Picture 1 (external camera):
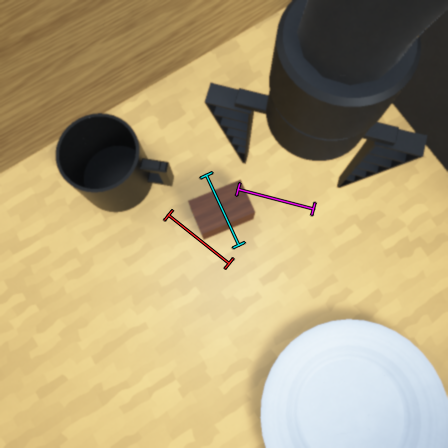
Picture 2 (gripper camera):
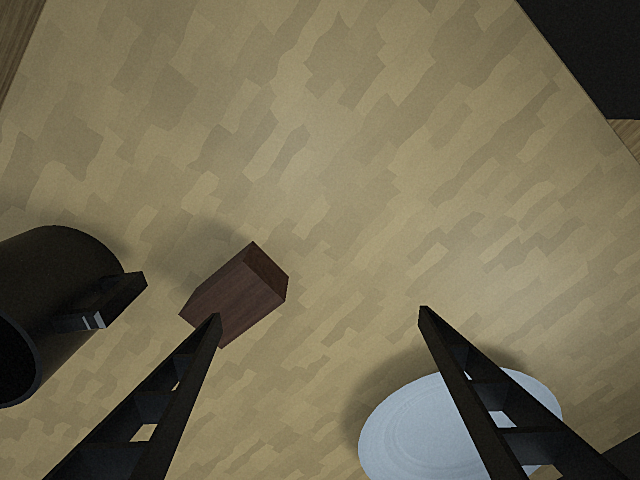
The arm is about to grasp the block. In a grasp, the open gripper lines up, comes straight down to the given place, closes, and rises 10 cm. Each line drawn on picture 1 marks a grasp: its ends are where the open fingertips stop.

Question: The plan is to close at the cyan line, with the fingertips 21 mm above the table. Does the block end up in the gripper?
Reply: Yes.
